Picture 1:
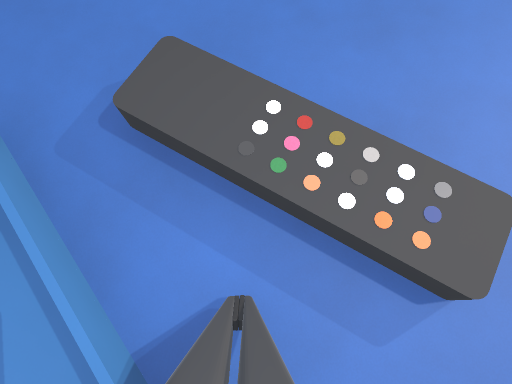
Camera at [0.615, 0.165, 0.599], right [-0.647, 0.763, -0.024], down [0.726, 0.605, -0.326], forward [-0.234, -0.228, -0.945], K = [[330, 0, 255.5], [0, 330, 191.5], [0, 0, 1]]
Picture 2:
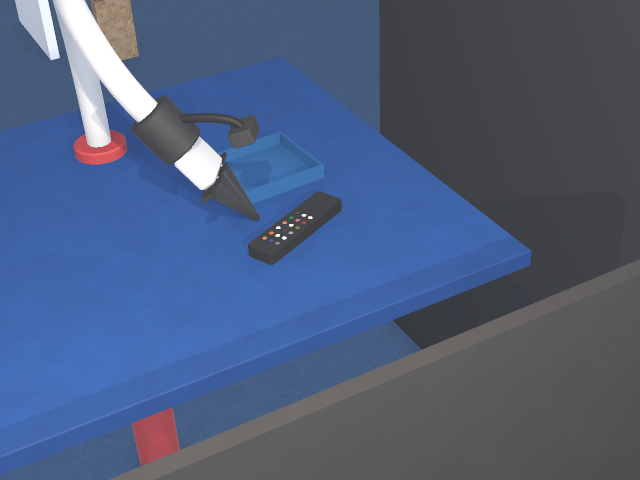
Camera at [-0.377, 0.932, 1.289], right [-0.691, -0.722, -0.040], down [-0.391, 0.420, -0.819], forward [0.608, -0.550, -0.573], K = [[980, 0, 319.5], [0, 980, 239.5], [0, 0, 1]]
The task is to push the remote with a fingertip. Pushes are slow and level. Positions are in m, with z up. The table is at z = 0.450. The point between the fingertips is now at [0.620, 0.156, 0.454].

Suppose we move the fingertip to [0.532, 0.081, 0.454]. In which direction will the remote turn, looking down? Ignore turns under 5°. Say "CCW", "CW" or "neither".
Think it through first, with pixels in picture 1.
The push goes from [240, 300] to [241, 71].
In picture 1, it goes mostly up.
The center of mass is at [297, 156]. Projected to the push's height, it's at [296, 161].
The push's line passes left of the center of mass.
Pushing up, left of the center of mass, turns it clockwise.
Answer: CW
